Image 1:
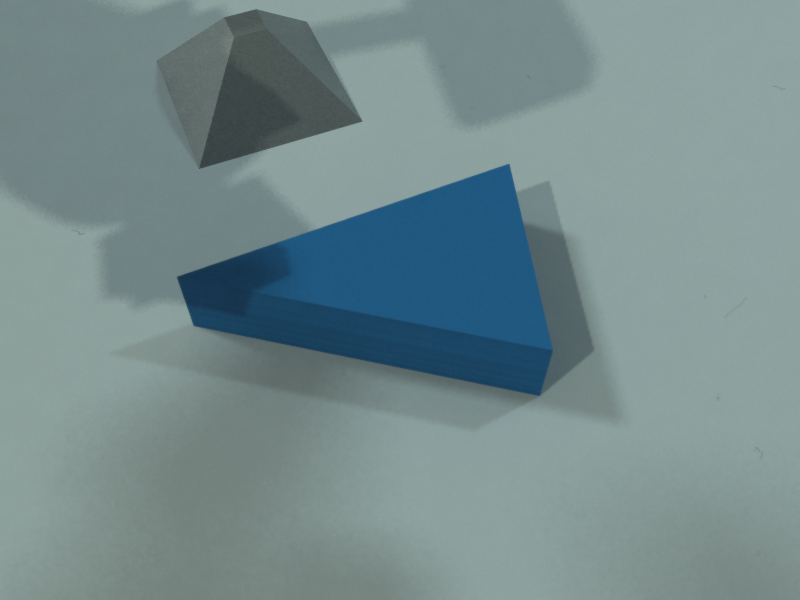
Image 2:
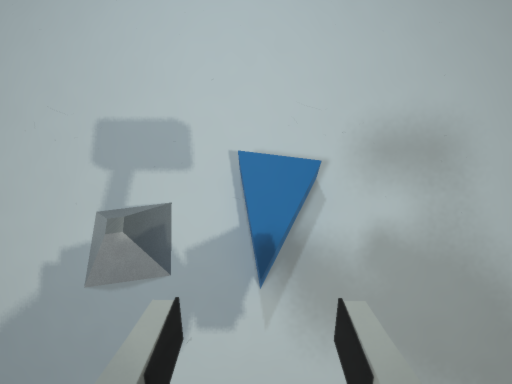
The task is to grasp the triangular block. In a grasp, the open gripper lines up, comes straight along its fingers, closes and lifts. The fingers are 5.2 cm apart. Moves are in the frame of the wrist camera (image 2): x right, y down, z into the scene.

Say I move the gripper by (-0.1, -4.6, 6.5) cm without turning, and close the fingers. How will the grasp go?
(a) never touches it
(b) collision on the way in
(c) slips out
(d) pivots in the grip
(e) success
a

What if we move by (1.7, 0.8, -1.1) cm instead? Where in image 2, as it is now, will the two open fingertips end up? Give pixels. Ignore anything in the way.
(228, 362) and (403, 364)

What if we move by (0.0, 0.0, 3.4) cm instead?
(200, 285) and (315, 286)

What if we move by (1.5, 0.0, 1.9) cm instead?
(230, 298) and (359, 298)

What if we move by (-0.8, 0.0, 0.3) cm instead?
(159, 314) and (309, 315)

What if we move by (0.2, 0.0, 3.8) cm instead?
(206, 283) and (318, 283)
